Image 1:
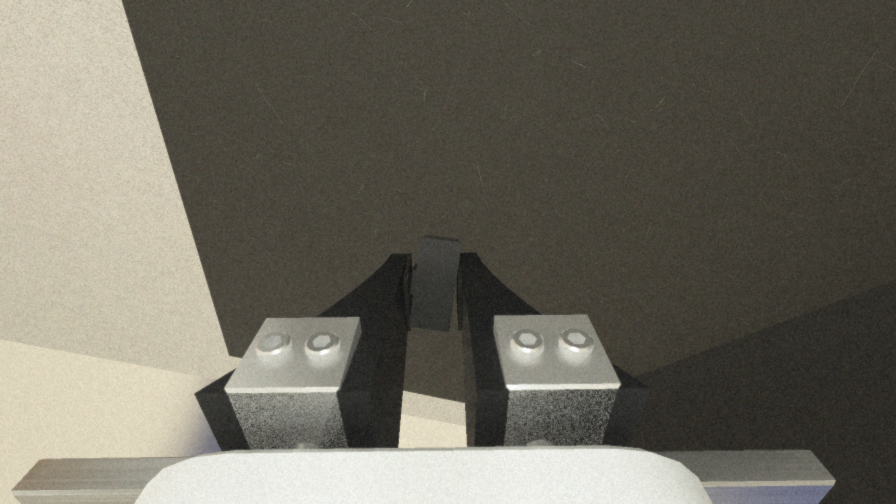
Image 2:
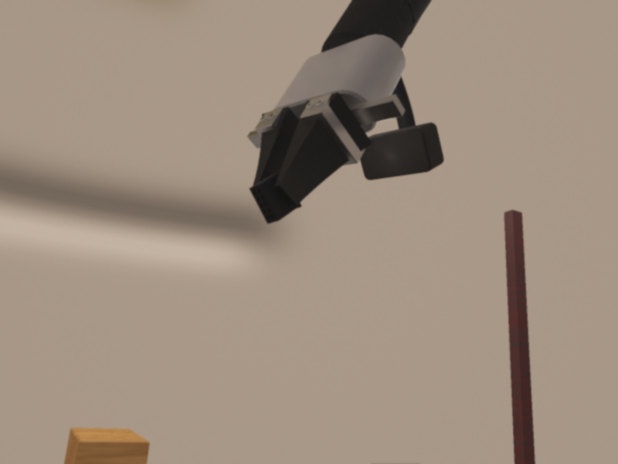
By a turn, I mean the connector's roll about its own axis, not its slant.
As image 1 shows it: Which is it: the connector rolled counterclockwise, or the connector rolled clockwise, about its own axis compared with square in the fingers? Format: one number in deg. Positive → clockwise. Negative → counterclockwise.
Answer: +8
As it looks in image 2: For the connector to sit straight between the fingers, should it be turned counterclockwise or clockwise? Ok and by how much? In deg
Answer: Clockwise, 8°
